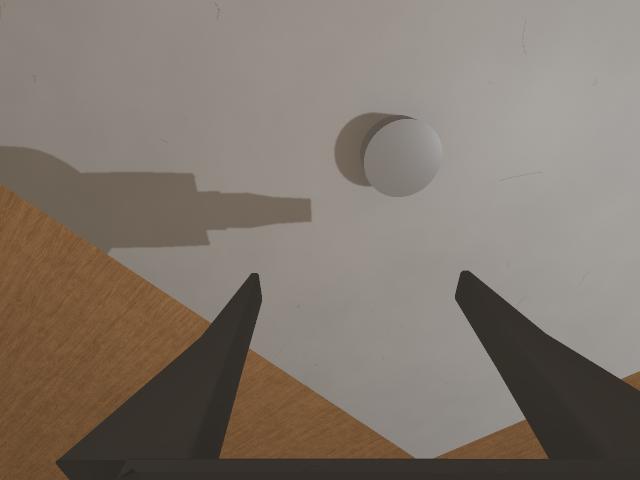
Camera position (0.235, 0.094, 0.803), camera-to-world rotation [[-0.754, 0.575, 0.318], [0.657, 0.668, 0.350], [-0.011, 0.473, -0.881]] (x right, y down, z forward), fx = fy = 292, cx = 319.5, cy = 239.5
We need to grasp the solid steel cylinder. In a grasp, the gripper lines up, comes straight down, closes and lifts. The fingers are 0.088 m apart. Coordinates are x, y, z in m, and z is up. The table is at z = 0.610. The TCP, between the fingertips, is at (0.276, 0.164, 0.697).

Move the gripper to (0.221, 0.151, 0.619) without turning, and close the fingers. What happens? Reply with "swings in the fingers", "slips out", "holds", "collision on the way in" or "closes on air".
holds

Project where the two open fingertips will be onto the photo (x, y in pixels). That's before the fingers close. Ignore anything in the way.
(330, 148) and (476, 145)
